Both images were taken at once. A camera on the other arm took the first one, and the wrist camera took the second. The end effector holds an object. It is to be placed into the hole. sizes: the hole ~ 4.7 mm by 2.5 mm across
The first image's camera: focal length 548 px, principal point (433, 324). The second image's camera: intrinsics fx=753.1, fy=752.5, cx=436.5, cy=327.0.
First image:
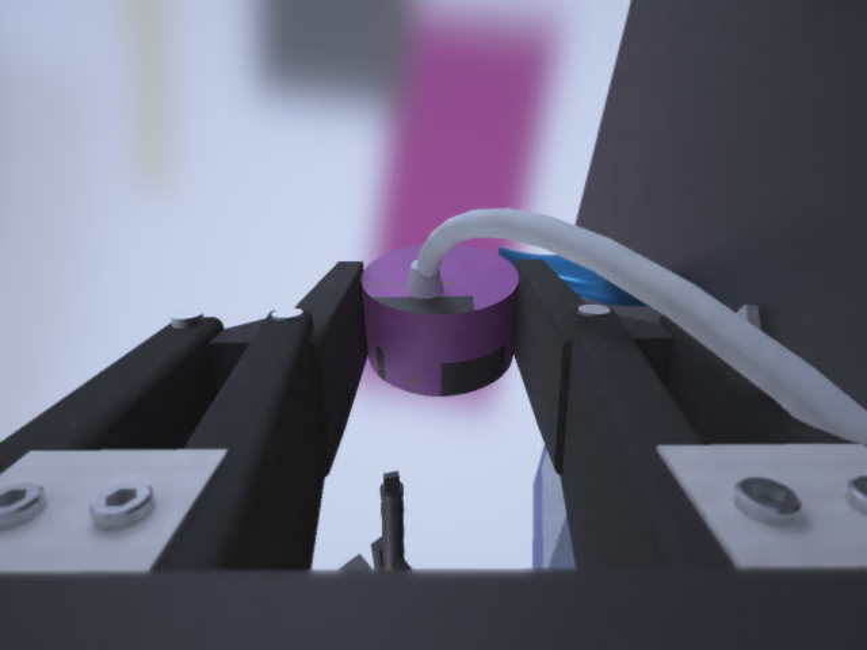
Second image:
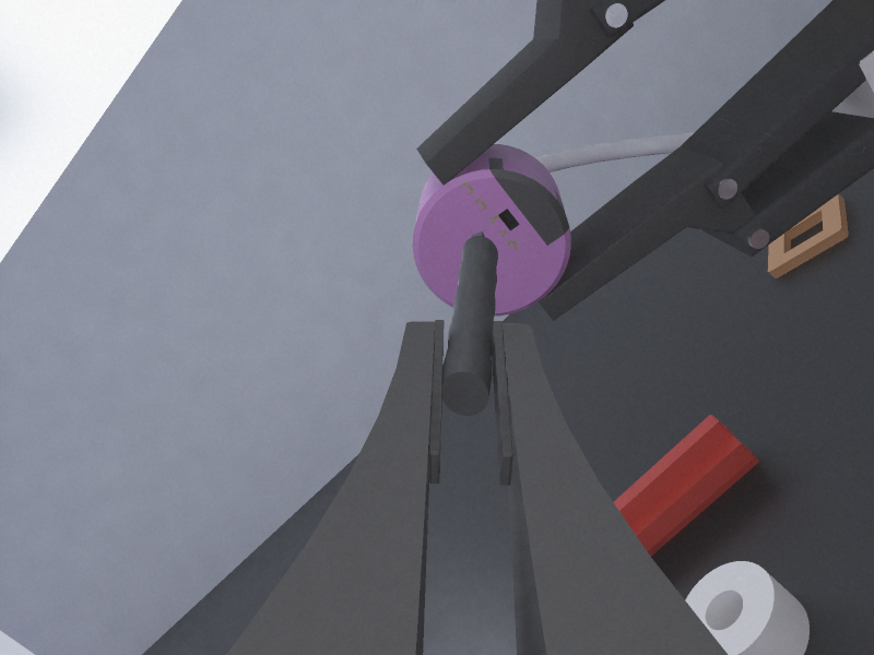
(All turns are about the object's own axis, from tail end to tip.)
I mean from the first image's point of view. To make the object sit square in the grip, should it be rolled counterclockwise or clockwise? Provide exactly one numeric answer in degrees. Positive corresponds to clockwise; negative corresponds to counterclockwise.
-23
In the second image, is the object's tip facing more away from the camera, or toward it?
away
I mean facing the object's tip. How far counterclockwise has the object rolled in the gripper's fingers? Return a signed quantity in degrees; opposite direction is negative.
-23
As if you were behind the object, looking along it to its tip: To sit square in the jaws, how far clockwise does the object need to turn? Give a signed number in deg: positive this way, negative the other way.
23
